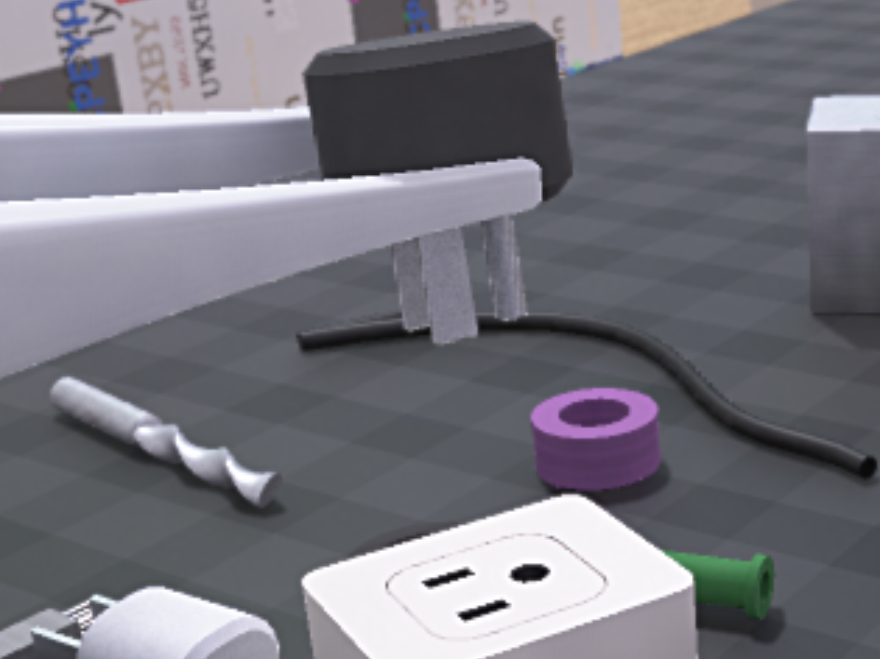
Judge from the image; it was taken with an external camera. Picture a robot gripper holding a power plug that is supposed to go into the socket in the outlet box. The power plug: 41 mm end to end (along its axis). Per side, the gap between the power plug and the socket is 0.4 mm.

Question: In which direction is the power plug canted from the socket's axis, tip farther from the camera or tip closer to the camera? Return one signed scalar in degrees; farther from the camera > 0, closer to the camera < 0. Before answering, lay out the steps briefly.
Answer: If it were straight, the power plug would be seen about 70° from end-on
It's seen about 77° from end-on
Its rear end leans 77 - 70 = 7° farther from the camera, so its tip points closer to the camera
Answer: -7

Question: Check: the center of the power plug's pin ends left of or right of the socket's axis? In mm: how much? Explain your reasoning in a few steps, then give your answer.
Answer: Tip at (474, 325), socket at (495, 584)
Gap along the axis ≈ 42.2 mm
Pushed straight in, it lands at (501, 582)
Its miss has a component of 5.9 px right
Scale that way ≈ 6.51 px/mm
Offset = 5.9 / 6.51 = 0.9 mm
Answer: Right, 0.9 mm

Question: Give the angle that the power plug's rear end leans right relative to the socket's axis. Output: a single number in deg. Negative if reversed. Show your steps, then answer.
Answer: Tip at (474, 325)
30 mm back along its center line: (440, 118)
If it were straight, that would be at (452, 121)
The difference has a component of 11.8 px left
At about 7.24 px/mm, that's 11.8 / 7.24 = 1.6 mm
Its rear end leans asin(1.6 / 30) = 3° that way, so its tip points right
Answer: -3

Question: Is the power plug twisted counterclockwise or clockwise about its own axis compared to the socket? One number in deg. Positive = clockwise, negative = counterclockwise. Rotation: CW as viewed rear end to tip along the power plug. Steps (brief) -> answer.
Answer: Across its tip, its midline runs from (420, 338) to (526, 313)
Matched to the socket, that would run from (422, 338) to (524, 313)
So it's rolled about 4° clockwise
Answer: +4

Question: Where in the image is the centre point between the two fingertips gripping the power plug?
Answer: (492, 148)
